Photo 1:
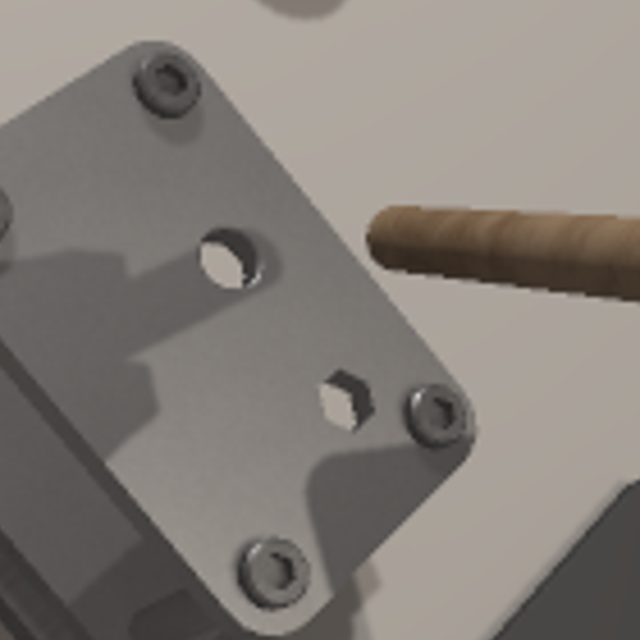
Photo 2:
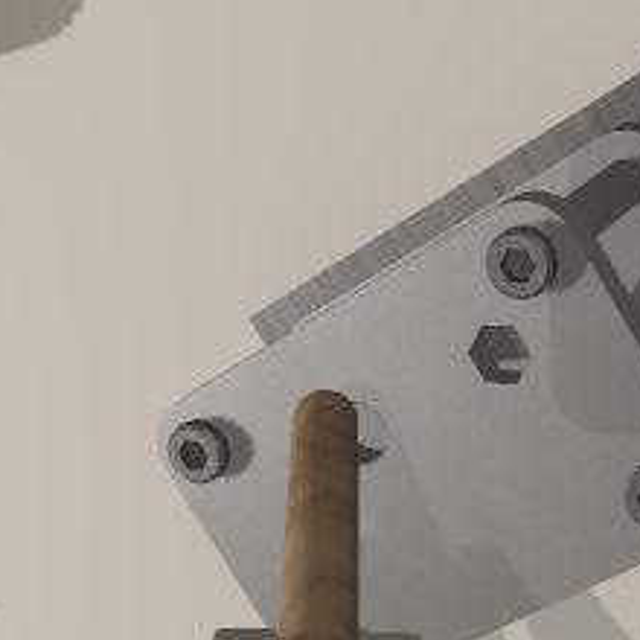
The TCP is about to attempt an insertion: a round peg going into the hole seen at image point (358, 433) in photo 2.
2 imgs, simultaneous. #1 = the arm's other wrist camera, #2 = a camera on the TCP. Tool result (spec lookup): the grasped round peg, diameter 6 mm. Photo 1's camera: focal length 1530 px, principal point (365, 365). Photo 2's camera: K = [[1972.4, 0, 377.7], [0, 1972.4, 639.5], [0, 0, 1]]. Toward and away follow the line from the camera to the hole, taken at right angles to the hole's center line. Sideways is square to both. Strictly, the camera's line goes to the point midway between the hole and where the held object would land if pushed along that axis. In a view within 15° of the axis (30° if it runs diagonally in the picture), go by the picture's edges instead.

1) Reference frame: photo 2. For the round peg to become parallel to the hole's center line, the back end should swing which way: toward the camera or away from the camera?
Away

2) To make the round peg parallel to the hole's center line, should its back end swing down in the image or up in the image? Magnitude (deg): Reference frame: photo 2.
Up, 19°

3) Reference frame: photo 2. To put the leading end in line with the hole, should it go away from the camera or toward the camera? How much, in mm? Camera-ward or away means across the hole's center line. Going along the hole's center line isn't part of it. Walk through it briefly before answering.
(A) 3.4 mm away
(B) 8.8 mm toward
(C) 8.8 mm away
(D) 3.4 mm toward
Photo 2: leading end at (325, 418), hole at (358, 433)
Photo 1: leading end at (394, 238), hole at (230, 257)
Let g be the gap along the axis, d the offset away from photo 2's camera, and s the offset downward in photo 2
s ≈ -3.0 mm
In photo 2 it looks 1.4 mm out along the axis: 0.53 g + 0.85 d + 0.01 s = 1.4
In photo 1 it looks 8.6 mm across the axis (down is positive): -1.0 d + 0.07 s = 8.6
Solving: g = 16.8 mm, d = -8.8 mm
Answer: C

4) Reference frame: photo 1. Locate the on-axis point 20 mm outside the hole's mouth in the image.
(324, 174)

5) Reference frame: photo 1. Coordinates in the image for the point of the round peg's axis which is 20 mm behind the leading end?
(510, 248)

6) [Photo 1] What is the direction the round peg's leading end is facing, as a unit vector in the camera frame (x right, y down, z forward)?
[-0.45, -0.11, 0.89]

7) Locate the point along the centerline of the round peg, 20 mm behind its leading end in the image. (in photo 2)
(322, 521)

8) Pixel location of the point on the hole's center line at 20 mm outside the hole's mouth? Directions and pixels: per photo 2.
(267, 507)

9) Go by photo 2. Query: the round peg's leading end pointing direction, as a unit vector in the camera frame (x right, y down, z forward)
[-0.01, -0.52, 0.86]

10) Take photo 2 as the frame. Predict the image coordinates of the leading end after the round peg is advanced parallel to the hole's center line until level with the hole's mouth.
(399, 361)

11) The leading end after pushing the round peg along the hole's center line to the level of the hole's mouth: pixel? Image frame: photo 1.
(311, 301)

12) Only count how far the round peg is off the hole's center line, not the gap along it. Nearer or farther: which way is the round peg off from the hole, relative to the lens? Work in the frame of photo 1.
Farther
